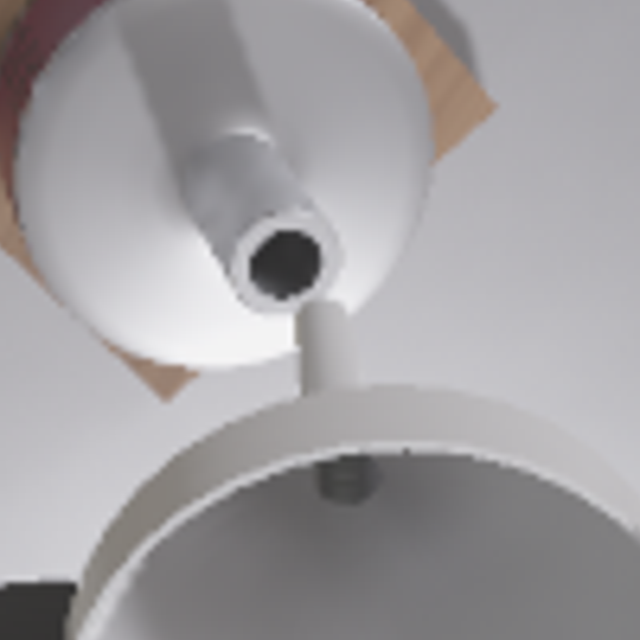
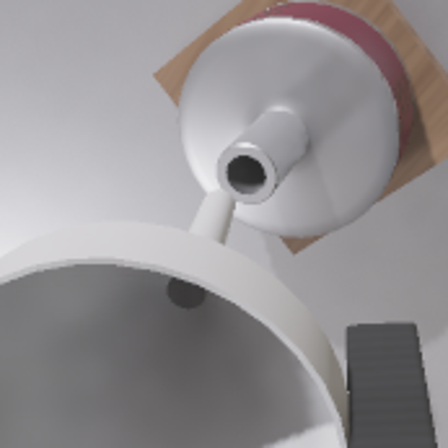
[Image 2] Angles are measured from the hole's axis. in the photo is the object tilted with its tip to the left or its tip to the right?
left
